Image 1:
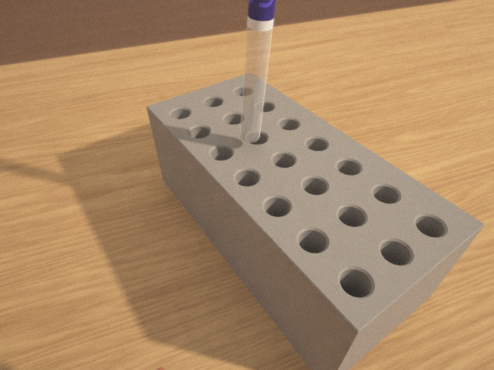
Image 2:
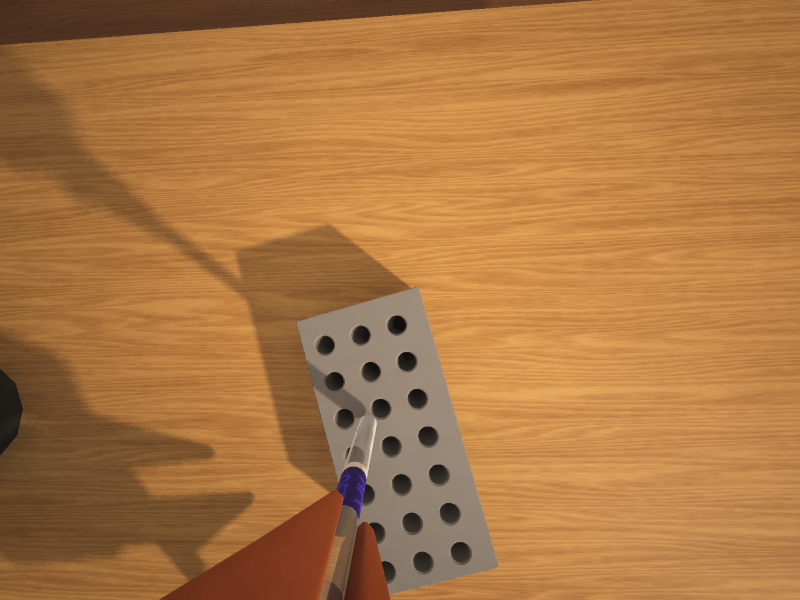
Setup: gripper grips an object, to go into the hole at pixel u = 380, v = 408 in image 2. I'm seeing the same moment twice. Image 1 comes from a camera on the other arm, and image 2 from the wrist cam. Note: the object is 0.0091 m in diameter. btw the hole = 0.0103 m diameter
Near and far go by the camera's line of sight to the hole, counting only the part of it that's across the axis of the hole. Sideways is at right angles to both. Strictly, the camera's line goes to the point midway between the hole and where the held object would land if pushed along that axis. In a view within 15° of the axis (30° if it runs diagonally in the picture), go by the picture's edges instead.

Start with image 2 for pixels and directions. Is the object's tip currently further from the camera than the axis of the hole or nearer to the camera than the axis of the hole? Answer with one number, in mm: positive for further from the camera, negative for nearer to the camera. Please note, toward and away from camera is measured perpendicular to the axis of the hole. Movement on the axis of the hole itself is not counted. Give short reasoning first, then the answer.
Image 2: leading end at (368, 422), hole at (380, 408)
Image 1: leading end at (249, 136), hole at (256, 137)
Let g be the gap along the axis, d the offset away from image 2's camera, and s the offset to the right in image 2
s ≈ -3.1 mm
In image 2 it looks 8.5 mm out along the axis: 0.29 g + 0.96 d + 0.03 s = 8.5
In image 1 it looks 0.1 mm out along the axis: 0.81 g - 0.59 d - 0.01 s = 0.1
Solving: g = 5.4 mm, d = 7.3 mm
=> 7.3

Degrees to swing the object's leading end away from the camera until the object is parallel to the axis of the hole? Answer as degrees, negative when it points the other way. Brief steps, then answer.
Leading end at (368, 422)
50 mm back along its center line: (354, 474)
If it were straight, that would be at (347, 467)
The difference has a component of 3.3 px further from the camera
At about 2.78 px/mm, that's 3.3 / 2.78 = 1.2 mm
Its back end leans asin(1.2 / 50) = 1° that way, so its leading end points nearer to the camera
=> 1
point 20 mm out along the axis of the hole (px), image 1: (257, 100)
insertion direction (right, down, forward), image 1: [0.00, 0.72, 0.70]
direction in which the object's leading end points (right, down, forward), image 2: [0.00, 0.00, 1.00]
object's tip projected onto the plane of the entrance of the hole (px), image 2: (369, 419)
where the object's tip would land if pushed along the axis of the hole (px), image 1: (249, 146)
